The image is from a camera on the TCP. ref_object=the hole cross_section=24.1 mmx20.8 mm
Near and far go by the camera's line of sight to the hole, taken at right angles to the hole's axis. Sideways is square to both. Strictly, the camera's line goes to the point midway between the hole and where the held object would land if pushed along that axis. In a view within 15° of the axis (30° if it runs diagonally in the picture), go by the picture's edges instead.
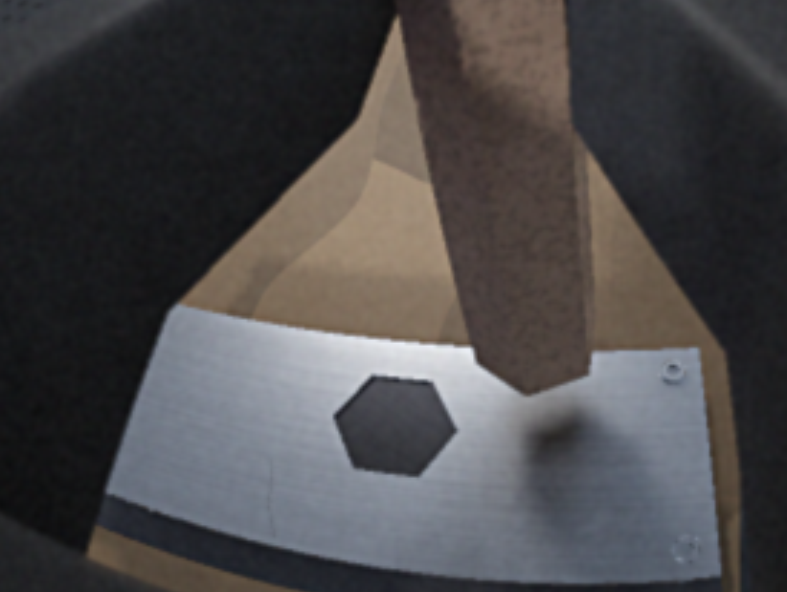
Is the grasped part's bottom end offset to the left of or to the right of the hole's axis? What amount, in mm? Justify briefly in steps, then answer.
Tip at [537, 349], hole at [394, 424]
Gap along the axis ≈ 16.6 mm
Pushed straight in, it lands at [542, 386]
Its miss has a component of 153.2 px right
Scale that way ≈ 5.33 px/mm
Offset = 153.2 / 5.33 = 28.7 mm
Final answer: 28.7 mm right

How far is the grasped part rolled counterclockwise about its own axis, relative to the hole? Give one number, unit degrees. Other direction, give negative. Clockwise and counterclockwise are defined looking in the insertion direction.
24

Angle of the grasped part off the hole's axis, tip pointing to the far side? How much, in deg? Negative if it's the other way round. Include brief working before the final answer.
If it were straight, the grasped part would be seen about 27° from end-on
It's seen about 35° from end-on
Its top leans 35 - 27 = 8° to the far side, so its tip points to the near side
Final answer: -8
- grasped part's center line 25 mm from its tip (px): [523, 255]
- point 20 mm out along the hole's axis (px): [368, 382]
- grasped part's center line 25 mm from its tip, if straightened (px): [529, 274]
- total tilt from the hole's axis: 9°
